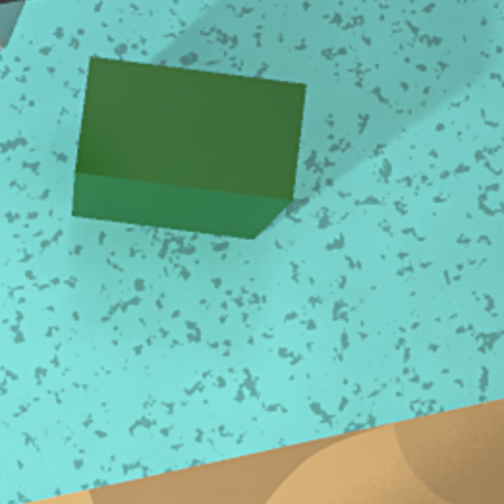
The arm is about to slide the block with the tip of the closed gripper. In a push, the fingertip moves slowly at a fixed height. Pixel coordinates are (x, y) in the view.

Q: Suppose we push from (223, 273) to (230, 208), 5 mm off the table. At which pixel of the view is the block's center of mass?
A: (178, 156)

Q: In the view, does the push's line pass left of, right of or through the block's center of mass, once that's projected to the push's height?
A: Right of it

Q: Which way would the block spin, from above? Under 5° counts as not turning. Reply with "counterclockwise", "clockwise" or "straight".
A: counterclockwise
